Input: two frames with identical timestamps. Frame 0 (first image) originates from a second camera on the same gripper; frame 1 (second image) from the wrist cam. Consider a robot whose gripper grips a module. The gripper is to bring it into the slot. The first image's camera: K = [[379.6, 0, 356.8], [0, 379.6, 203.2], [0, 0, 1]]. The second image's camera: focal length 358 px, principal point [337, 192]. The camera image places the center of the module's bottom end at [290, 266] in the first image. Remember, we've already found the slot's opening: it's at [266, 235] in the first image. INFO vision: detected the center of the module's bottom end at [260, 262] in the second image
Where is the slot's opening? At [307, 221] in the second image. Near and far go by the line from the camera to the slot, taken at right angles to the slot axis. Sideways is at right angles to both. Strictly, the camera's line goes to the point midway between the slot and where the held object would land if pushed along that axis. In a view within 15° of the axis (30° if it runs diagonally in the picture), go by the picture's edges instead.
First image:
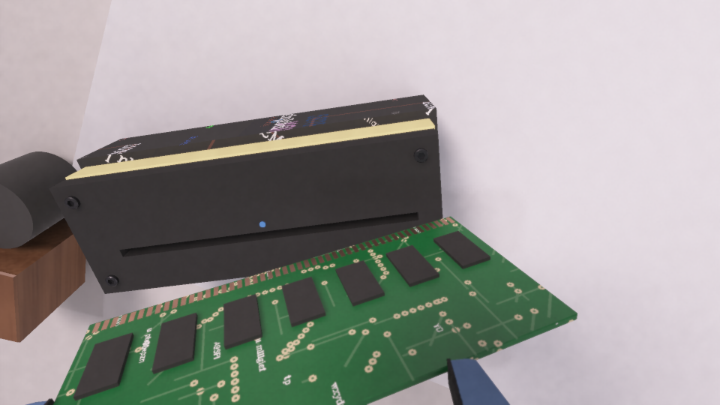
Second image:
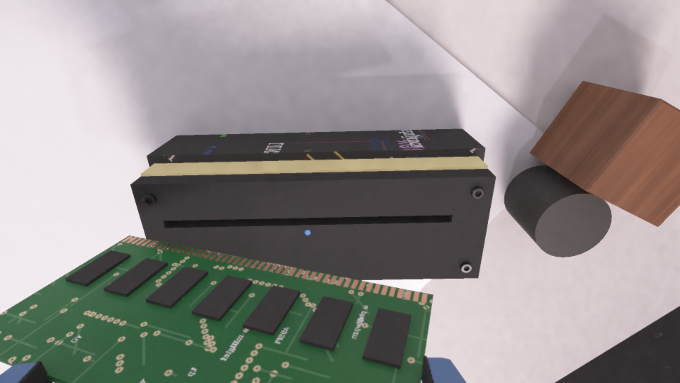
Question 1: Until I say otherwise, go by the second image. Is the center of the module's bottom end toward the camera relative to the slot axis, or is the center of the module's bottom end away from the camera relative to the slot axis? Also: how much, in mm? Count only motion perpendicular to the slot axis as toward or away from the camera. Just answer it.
away, 4.5 mm
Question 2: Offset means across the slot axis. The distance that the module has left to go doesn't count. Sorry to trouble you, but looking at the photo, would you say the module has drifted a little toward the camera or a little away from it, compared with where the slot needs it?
away
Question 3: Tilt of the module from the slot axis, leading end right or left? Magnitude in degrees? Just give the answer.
right, 18°
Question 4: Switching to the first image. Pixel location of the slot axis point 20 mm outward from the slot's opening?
[250, 270]
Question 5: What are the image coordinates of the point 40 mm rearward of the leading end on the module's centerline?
[325, 380]
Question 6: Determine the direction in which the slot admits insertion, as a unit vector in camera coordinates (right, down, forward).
[0.00, -0.42, 0.91]
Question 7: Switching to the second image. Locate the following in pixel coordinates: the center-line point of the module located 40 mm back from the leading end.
[157, 376]
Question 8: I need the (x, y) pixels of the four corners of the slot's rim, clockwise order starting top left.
[166, 220], [448, 215], [447, 222], [168, 227]
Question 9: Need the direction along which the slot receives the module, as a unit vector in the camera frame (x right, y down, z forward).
[0.00, -0.42, 0.91]
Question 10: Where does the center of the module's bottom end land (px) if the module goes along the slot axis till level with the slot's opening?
[272, 224]
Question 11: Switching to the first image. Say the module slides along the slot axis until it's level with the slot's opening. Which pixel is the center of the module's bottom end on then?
[301, 228]
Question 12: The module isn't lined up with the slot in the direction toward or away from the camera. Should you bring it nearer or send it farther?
Farther
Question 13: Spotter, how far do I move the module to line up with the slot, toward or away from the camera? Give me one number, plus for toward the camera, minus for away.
-7.0 mm
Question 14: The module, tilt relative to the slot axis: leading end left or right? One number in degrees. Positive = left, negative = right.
16
